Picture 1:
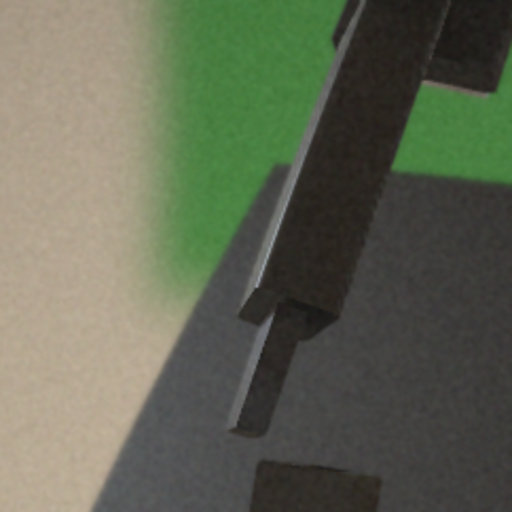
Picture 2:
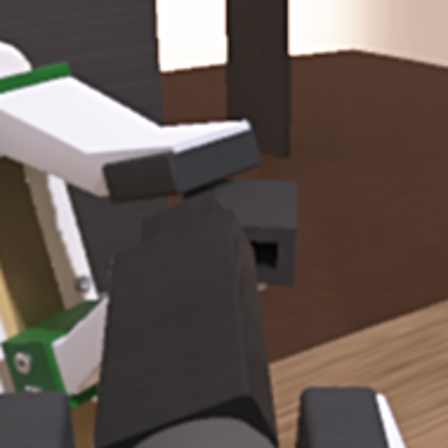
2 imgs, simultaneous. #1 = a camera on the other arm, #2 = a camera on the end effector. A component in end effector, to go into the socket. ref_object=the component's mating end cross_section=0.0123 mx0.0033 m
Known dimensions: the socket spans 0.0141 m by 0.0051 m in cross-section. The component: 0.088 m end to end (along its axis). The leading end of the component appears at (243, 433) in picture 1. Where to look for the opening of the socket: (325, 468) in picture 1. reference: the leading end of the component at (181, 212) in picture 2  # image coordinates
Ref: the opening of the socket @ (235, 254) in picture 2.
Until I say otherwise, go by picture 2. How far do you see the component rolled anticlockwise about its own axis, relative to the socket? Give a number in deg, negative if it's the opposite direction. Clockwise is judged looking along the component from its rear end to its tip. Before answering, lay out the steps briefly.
Across its tip, its midline runs from (148, 226) to (215, 198)
Matched to the socket, that would run from (144, 213) to (218, 212)
So it's rolled about 25° anticlockwise
Final answer: 25
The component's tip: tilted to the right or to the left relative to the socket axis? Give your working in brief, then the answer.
Tip at (181, 212)
50 mm back along its center line: (184, 414)
If it were straight, that would be at (131, 366)
The difference has a component of 62.7 px to the right
At about 8.84 px/mm, that's 62.7 / 8.84 = 7.1 mm
Its rear end leans asin(7.1 / 50) = 8° that way, so its tip points to the left
Final answer: Left
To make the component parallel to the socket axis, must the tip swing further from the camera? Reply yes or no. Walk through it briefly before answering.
If it were straight, the component would be seen about 21° from end-on
It's seen about 28° from end-on
Its rear end leans 28 - 21 = 7° further from the camera, so its tip points nearer to the camera
Final answer: Yes
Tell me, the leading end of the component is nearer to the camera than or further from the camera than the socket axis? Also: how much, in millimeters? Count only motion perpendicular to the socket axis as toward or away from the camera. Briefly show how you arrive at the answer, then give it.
Picture 2: tip at (181, 212), socket at (235, 254)
Picture 1: tip at (243, 433), socket at (325, 468)
Let g be the gap along the axis, d the offset away from picture 2's camera, and s the offset to the right in picture 2
s ≈ -10.0 mm
In picture 2 it looks -5.3 mm out along the axis: 0.39 g + 0.92 d + 0.08 s = -5.3
In picture 1 it looks 2.3 mm out along the axis: 1.0 g - 0.01 d + 0.02 s = 2.3
Solving: g = 2.4 mm, d = -5.9 mm
Final answer: Nearer, 5.9 mm
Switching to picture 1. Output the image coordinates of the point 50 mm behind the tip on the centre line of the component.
(378, 58)
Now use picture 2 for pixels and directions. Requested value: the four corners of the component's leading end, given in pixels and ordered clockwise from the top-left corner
(144, 218), (211, 190), (219, 206), (152, 234)
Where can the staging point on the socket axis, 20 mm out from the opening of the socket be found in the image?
(226, 306)
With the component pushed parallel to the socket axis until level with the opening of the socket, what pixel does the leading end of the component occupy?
(183, 207)
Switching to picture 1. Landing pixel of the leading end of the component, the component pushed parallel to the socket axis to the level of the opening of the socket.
(240, 455)
